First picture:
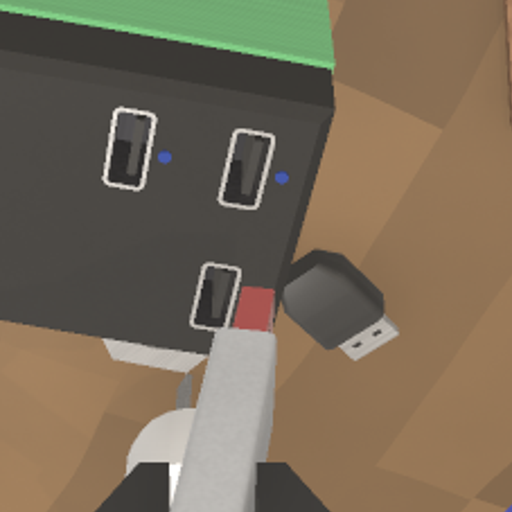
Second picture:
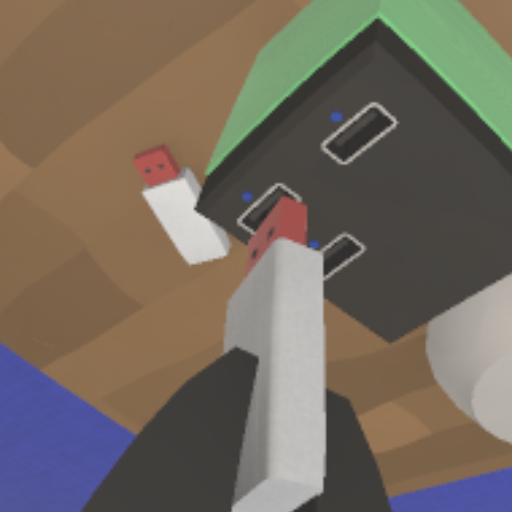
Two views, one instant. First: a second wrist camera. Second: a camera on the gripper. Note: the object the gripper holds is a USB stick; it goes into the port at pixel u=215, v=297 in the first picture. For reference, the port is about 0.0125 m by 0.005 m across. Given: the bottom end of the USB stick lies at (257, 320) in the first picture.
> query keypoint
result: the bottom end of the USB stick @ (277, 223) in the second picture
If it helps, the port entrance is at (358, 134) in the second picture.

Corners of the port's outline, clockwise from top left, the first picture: (206, 265), (238, 270), (223, 329), (193, 324)
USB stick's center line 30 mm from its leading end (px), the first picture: (223, 476)
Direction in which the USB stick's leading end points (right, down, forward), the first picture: [0.16, -0.54, 0.83]
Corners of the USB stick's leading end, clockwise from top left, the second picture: (283, 194), (308, 205), (271, 250), (247, 241)
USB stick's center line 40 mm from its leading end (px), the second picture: (267, 444)
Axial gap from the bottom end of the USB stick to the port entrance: 19 mm
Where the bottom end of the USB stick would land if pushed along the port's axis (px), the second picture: (292, 161)
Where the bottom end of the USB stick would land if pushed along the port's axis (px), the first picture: (258, 240)
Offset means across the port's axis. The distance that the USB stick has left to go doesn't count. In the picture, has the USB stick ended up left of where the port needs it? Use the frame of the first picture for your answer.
No
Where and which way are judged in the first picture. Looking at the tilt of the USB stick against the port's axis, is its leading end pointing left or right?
Right
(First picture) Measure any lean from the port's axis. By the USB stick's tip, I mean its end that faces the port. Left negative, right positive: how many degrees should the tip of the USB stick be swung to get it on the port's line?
-7.3°
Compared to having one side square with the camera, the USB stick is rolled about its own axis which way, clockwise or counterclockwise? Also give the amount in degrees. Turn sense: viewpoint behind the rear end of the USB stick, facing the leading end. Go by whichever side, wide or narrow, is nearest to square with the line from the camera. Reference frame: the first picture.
Counterclockwise, 7.6 degrees
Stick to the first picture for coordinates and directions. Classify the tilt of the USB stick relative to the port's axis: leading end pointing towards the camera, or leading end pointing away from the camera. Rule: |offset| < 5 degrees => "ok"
ok
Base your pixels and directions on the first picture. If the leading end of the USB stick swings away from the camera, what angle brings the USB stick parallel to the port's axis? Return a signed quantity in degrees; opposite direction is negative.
-1.2
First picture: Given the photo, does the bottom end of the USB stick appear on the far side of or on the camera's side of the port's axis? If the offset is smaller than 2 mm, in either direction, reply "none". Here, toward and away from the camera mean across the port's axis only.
Camera's side
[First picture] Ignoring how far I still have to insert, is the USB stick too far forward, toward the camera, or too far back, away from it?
It's too far forward.
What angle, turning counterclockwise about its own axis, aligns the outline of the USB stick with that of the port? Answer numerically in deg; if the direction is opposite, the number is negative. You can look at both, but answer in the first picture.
-10.4
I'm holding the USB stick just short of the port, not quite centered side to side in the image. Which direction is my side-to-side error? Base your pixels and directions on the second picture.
Leftward.
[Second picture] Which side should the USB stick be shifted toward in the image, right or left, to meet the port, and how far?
Right, 11 mm
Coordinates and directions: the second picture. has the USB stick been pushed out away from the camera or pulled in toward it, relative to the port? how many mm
pushed out away from the camera, 8 mm
